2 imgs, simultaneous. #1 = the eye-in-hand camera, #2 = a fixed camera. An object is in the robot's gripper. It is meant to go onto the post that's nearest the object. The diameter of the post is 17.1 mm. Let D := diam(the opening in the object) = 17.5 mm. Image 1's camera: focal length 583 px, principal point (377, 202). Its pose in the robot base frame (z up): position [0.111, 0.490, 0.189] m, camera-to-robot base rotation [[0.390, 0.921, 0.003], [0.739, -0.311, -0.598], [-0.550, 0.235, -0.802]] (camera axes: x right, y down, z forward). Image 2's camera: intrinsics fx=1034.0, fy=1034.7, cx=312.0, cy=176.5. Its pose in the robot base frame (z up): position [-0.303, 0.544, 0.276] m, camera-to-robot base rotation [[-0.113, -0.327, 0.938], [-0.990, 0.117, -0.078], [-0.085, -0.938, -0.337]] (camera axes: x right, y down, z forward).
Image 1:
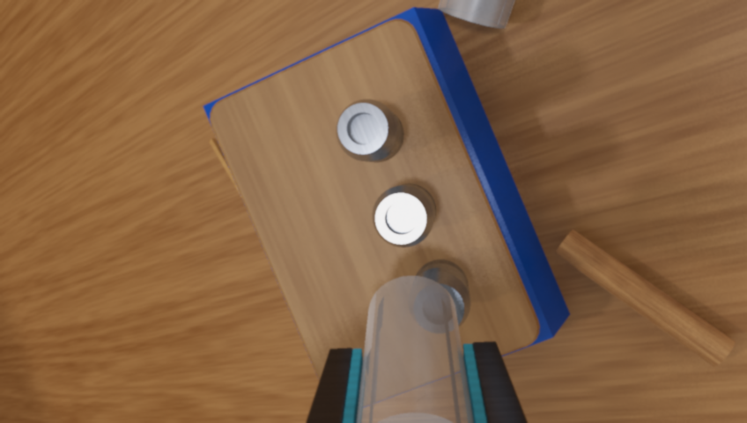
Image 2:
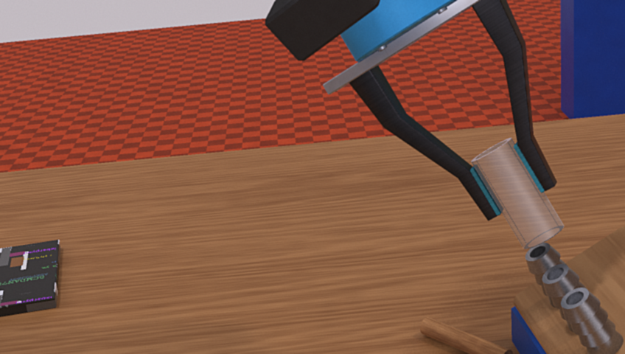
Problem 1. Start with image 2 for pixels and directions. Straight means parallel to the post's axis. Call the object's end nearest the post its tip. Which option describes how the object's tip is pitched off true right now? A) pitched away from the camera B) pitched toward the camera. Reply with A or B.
B
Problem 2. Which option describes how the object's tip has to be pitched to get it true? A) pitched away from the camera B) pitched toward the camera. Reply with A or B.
A
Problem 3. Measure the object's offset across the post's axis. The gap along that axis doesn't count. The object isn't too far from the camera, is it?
No, it isn't.
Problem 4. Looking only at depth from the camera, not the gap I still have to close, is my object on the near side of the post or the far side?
It's on the near side.
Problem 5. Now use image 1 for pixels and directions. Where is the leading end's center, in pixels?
(412, 313)
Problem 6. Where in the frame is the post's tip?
(438, 308)
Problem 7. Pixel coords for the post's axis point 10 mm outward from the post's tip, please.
(437, 318)
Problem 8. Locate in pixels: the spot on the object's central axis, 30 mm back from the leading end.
(414, 391)
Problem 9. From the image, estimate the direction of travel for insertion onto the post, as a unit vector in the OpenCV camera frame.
[0.13, -0.06, 0.99]
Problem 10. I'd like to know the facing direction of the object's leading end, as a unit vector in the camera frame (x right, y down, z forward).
[0.04, -0.36, 0.93]
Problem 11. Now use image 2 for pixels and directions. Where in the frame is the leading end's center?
(543, 237)
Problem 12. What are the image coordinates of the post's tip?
(537, 251)
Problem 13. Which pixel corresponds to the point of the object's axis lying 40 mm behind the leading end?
(500, 166)
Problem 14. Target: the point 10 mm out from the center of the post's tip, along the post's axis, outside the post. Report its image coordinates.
(527, 236)
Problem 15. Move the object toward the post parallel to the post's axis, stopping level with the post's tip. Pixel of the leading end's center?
(550, 247)
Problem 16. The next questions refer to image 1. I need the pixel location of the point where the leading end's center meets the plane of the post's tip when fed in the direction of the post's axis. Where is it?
(413, 308)
